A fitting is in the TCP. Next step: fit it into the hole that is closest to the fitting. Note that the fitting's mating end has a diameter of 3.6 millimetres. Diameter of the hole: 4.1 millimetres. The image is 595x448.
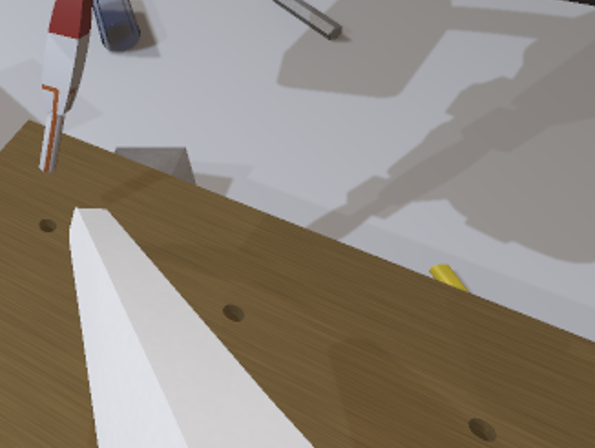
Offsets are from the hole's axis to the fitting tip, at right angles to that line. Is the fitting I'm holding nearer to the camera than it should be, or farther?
It's farther than it should be.
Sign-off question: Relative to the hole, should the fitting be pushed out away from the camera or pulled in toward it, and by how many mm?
In toward the camera, 1.2 mm
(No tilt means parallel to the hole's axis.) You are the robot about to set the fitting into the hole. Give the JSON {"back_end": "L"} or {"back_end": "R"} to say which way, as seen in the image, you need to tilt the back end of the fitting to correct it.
{"back_end": "L"}
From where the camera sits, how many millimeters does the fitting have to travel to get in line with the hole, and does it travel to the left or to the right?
1.6 mm, to the right
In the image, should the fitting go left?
No
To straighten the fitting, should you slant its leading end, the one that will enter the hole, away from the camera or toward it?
away
